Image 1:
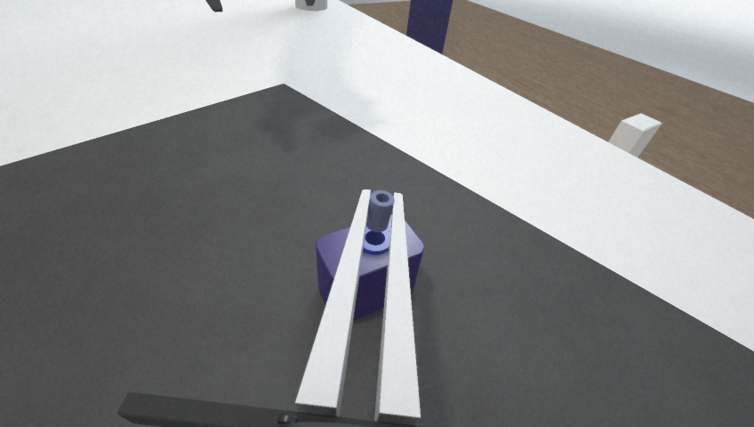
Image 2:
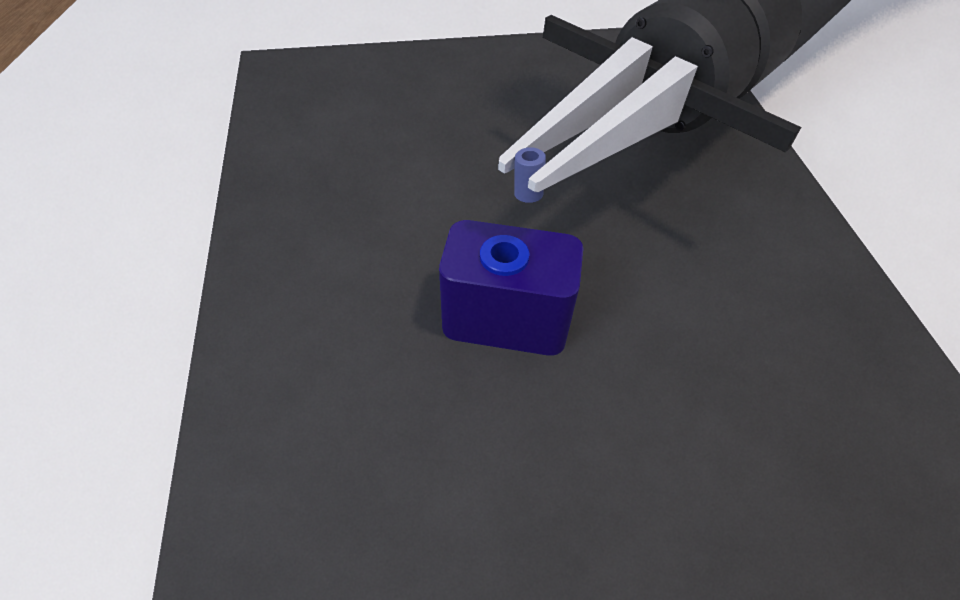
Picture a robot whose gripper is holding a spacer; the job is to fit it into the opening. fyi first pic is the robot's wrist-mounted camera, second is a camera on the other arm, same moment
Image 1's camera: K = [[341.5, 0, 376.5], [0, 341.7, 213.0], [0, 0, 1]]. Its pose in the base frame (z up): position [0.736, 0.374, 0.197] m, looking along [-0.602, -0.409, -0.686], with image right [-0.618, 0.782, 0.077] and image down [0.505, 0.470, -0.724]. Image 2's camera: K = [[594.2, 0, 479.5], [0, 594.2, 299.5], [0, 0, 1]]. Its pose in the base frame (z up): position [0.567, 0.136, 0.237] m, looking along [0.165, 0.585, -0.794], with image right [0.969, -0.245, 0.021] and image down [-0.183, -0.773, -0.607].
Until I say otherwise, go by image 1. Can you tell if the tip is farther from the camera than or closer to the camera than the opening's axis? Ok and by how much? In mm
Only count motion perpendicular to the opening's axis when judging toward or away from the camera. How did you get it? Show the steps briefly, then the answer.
Image 1: tip at (376, 223), opening at (375, 237)
Image 2: tip at (528, 193), opening at (504, 252)
Let g be the gap along the axis, d the offset away from image 1's camera, and s the offset to the right in image 1
s ≈ 0.1 mm
In image 1 it looks 7.2 mm out along the axis: 0.68 g + 0.74 d = 7.2
In image 2 it looks 24.4 mm out along the axis: 0.67 g - 0.59 d + 0.45 s = 24.4
Solving: g = 24.8 mm, d = -13.1 mm
Final answer: closer, 13.1 mm
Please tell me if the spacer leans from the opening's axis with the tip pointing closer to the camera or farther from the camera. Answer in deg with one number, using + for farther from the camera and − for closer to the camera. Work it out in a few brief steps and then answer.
If it were straight, the spacer would be seen about 45° from end-on
It's seen about 45° from end-on
Its back end leans 45 - 45 = 0°
Final answer: 0
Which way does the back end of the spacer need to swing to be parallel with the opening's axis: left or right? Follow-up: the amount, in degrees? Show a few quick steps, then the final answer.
Tip at (376, 223)
10 mm back along its center line: (379, 209)
If it were straight, that would be at (378, 209)
The difference has a component of 1.6 px right
At about 2.03 px/mm, that's 1.6 / 2.03 = 0.8 mm
Its back end leans asin(0.8 / 10) = 5° that way, so its tip points left
Final answer: left, 5°
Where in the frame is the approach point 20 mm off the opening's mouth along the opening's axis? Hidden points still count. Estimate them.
(377, 213)
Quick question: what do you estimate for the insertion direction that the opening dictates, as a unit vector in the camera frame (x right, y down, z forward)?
[-0.08, 0.72, 0.69]
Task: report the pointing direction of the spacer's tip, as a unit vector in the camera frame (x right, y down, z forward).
[-0.16, 0.71, 0.69]
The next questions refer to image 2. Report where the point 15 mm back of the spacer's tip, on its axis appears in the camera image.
(530, 162)
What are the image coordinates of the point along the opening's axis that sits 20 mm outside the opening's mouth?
(507, 218)
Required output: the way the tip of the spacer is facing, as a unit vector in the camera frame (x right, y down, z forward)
[0.03, 0.65, 0.76]
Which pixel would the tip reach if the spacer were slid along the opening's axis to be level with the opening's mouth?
(524, 235)
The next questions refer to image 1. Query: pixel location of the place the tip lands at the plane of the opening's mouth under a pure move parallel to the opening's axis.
(373, 254)
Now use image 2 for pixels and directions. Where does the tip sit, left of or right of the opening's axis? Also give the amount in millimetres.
right, 7.6 mm
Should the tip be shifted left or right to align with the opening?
left
